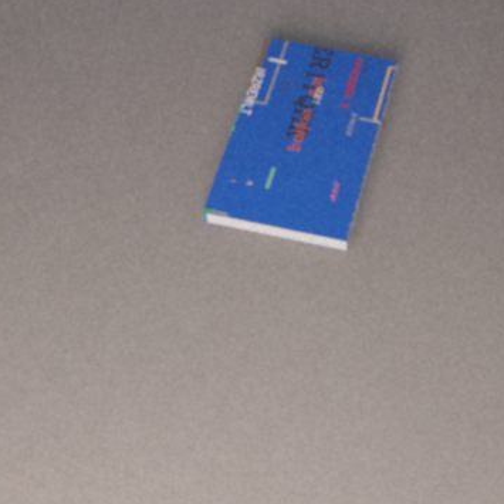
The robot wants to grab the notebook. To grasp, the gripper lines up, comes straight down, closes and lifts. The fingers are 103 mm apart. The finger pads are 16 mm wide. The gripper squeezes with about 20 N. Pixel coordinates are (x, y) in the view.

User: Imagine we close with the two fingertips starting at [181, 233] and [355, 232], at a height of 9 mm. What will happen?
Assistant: It slips out as the fingers close.
